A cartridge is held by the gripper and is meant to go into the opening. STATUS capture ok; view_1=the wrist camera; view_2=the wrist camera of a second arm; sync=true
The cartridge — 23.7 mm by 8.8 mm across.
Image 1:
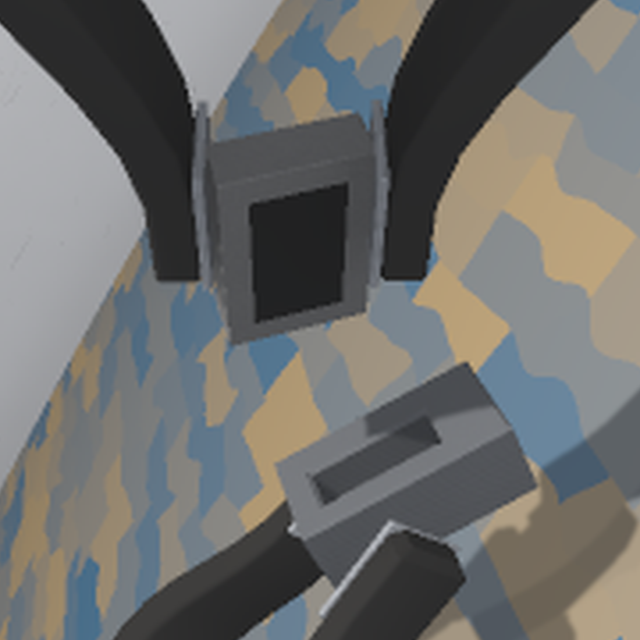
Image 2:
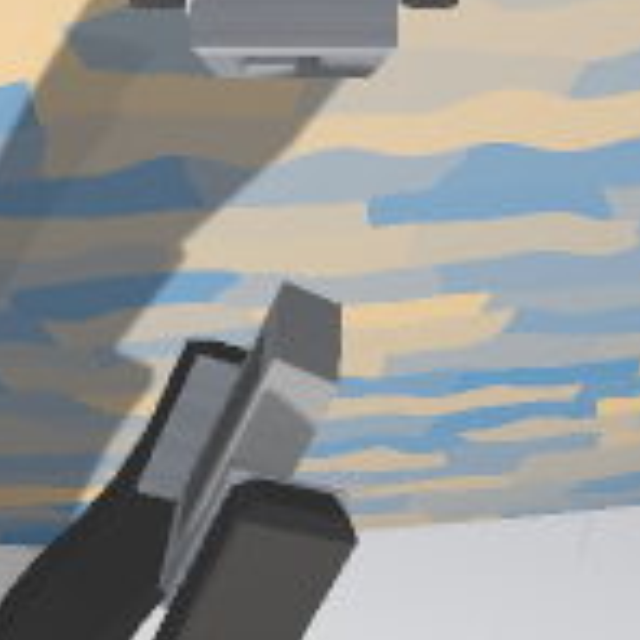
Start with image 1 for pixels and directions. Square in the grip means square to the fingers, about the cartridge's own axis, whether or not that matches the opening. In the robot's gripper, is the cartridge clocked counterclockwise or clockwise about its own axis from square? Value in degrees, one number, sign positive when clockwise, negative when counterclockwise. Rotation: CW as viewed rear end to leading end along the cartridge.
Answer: -16.6

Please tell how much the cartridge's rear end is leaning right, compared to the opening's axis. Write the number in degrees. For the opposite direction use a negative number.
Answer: +16.9

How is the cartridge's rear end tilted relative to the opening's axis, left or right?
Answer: Right

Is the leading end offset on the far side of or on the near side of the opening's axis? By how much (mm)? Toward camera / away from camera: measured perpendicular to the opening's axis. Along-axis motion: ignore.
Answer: 3.5 mm to the far side

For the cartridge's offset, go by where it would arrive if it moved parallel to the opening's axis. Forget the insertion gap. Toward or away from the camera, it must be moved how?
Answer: Toward the camera

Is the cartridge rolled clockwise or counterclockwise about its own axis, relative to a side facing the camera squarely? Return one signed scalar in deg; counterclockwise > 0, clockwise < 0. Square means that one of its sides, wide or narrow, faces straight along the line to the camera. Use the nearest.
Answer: +16.6

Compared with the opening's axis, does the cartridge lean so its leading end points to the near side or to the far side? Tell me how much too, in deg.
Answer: 25.9 degrees to the far side

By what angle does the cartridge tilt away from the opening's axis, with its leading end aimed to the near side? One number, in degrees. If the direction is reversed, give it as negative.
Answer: -25.9
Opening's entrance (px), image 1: (374, 456)
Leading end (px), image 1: (291, 310)
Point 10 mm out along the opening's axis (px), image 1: (353, 418)
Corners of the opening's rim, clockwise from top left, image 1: (310, 472), (425, 411), (441, 439), (322, 503)
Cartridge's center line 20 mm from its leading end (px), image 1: (290, 232)
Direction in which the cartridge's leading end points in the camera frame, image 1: [-0.02, 0.51, 0.86]
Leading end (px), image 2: (310, 329)
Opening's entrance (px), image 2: (283, 65)
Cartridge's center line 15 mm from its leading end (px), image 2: (264, 421)
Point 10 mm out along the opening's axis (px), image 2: (283, 143)
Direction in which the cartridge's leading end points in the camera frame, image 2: [0.41, -0.86, -0.31]
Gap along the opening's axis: 33.9 mm
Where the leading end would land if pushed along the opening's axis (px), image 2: (310, 64)
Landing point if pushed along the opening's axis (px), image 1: (368, 446)

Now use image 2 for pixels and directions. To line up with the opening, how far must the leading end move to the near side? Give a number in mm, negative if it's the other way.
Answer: -0.2
